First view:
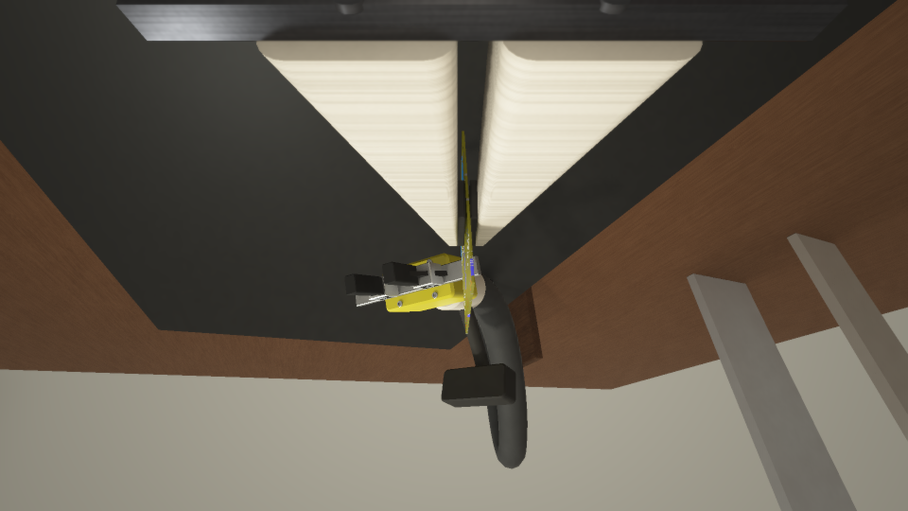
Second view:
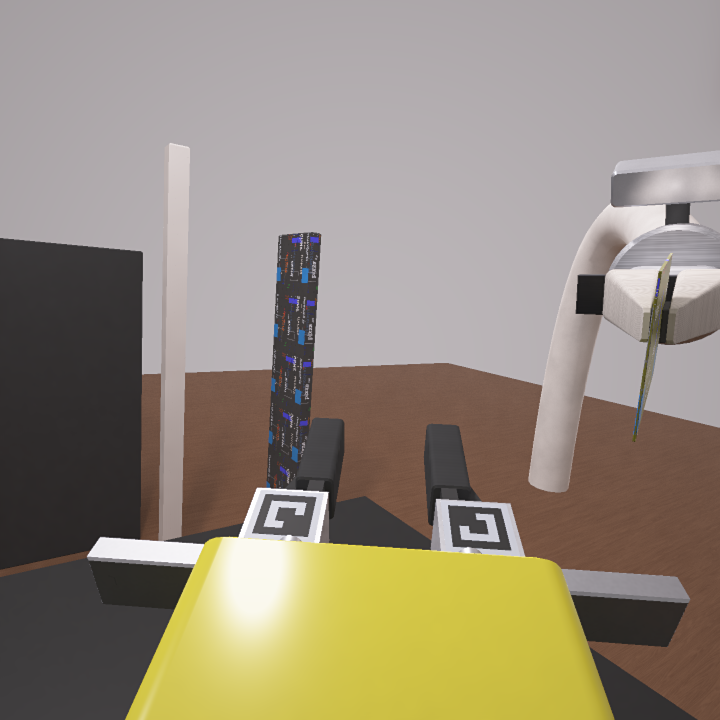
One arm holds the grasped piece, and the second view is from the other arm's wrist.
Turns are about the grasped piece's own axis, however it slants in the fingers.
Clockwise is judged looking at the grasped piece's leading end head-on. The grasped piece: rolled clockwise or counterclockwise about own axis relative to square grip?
clockwise
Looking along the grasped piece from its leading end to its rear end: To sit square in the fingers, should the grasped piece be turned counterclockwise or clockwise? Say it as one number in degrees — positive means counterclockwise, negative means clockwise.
3
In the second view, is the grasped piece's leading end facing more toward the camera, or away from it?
toward
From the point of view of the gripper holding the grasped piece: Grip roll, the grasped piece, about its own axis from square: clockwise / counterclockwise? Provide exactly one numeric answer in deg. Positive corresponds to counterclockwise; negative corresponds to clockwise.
3
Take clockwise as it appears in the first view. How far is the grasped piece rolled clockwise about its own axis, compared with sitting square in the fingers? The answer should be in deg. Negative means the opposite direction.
-3
